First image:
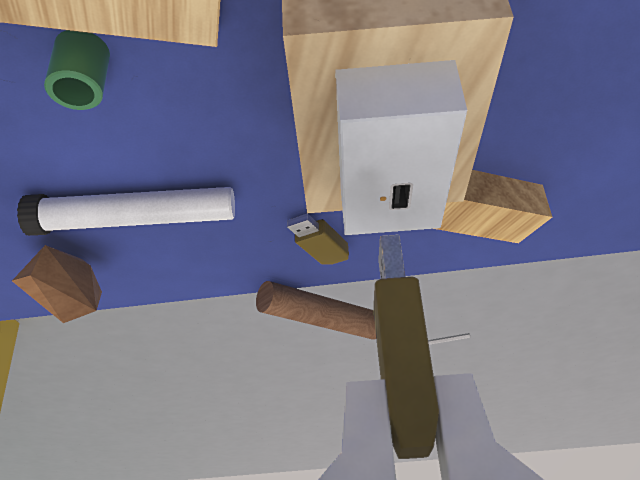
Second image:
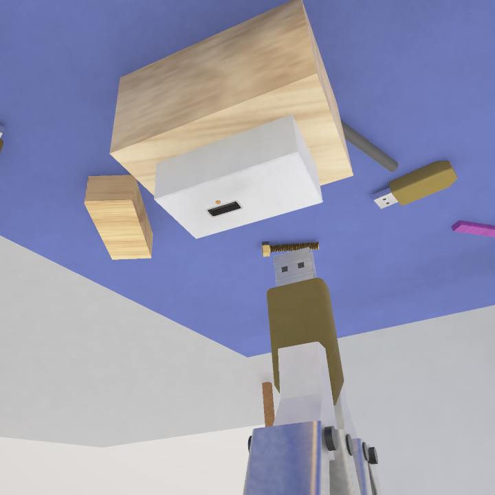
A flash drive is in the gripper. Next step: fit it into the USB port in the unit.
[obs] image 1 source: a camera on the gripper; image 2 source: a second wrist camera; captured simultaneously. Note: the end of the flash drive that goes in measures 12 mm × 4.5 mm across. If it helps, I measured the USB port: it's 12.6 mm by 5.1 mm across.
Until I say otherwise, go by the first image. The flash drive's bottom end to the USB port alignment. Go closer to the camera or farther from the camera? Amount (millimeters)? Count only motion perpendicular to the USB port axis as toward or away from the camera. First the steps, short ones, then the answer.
The first image: tip at [388, 247], USB port at [400, 196]
The second image: tip at [293, 254], USB port at [224, 209]
Let g be the gap along the axis, d the offset away from the first image's camera, and s the offset to the right in the first image
s ≈ -5.0 mm
In the first image it looks 11.4 mm out along the axis: 0.83 g + 0.55 d + 0.01 s = 11.4
In the second image it looks 21.4 mm across the axis (right is positive): -0.85 d + 0.53 s = 21.4
Solving: g = 32.5 mm, d = -28.3 mm
Answer: Farther, 28.3 mm
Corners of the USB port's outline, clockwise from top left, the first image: [393, 185], [410, 184], [407, 207], [391, 208]
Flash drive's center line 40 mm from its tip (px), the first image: [411, 420]
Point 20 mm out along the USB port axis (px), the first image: [409, 254]
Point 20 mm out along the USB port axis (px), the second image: [225, 253]
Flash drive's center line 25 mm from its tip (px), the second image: [302, 329]
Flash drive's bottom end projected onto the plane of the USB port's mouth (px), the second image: [283, 175]
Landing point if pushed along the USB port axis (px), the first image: [374, 140]
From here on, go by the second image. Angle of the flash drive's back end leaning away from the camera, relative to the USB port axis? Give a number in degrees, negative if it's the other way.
0
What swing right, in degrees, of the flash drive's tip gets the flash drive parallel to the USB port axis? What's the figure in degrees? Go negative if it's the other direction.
0
